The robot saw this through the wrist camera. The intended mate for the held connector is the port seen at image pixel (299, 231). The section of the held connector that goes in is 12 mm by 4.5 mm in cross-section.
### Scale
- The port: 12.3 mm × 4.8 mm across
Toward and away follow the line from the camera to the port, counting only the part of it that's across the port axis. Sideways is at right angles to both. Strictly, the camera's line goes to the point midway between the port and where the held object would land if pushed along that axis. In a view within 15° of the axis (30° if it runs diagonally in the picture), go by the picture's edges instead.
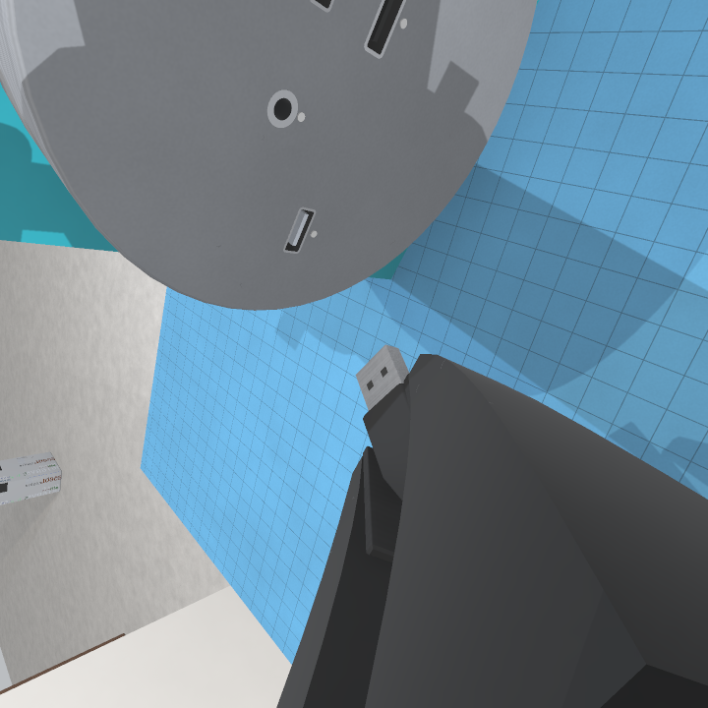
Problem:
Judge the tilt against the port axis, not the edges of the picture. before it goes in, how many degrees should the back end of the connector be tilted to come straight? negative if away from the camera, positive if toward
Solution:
-9°

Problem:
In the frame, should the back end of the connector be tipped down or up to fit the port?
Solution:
up

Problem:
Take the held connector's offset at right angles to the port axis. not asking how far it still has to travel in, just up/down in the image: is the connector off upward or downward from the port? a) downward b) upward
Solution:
a

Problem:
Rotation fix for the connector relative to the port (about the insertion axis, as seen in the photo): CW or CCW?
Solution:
CCW

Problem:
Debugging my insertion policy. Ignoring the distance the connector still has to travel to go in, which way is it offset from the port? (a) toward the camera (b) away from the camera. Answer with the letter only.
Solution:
b

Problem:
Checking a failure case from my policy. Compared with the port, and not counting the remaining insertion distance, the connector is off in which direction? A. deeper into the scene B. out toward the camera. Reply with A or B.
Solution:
A
